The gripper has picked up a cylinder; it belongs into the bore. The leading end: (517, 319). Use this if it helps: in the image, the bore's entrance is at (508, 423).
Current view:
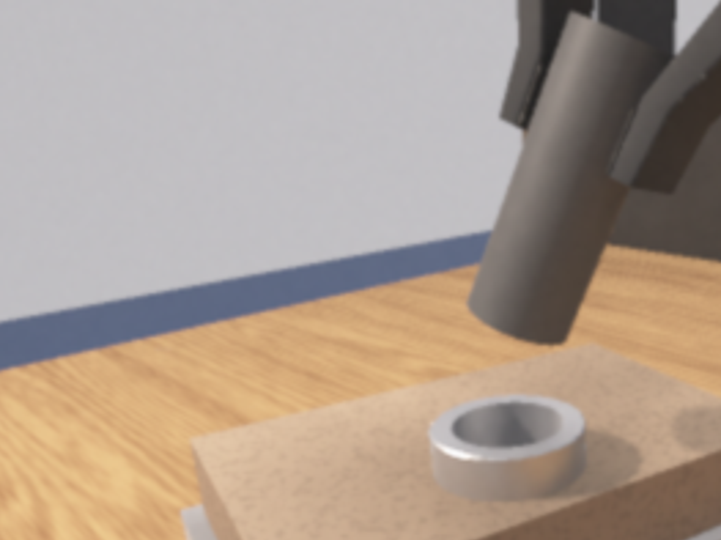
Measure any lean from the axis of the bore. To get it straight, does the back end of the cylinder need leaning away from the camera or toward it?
Away from the camera

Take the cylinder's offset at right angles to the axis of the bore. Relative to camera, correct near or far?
Near

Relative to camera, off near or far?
Far

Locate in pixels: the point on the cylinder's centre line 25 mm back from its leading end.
(551, 231)

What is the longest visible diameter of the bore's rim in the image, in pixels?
113

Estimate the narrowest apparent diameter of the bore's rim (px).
45

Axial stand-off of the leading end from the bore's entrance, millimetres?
23.7 mm

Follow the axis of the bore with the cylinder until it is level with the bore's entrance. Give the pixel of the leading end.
(522, 403)
